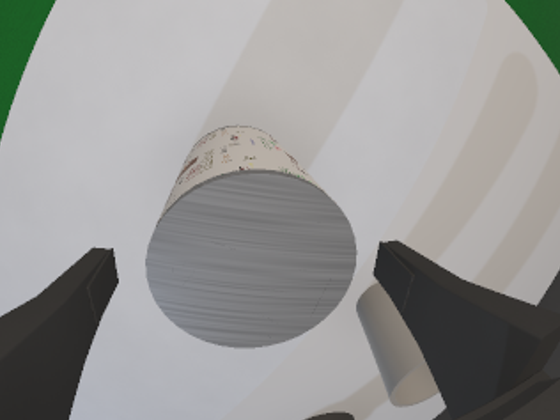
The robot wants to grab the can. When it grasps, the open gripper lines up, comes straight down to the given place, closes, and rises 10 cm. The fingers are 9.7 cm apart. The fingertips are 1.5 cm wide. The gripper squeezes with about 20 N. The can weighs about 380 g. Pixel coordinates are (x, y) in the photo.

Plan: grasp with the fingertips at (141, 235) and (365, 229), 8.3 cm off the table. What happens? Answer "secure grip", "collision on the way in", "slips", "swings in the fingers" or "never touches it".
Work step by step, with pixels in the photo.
Way in: clear.
The fingers overlap it by 2.7 cm from their tips.
Width at the pads: 7.3 cm
Once gripped, the pads press on it head-on.
Weight: about 380 g
Center of mass: (243, 213), 0.2 cm horizontally from the middle of where it's gripped
The pads can hold that.
Answer: secure grip
